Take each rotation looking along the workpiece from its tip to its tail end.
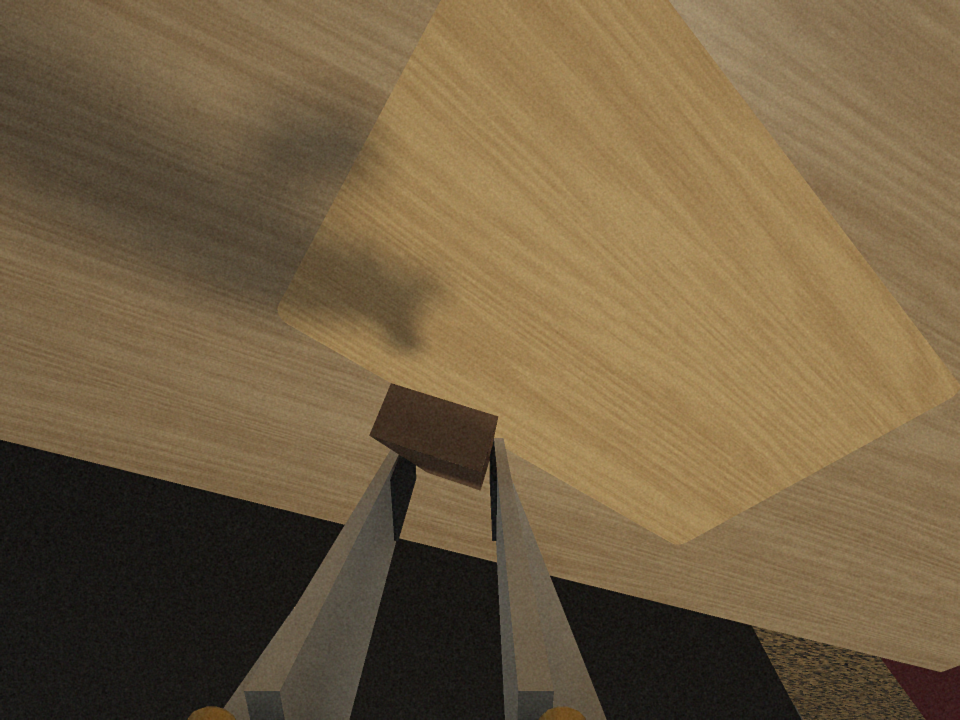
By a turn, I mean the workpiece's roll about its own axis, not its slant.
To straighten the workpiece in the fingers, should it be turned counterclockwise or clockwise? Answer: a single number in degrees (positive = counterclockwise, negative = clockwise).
-18
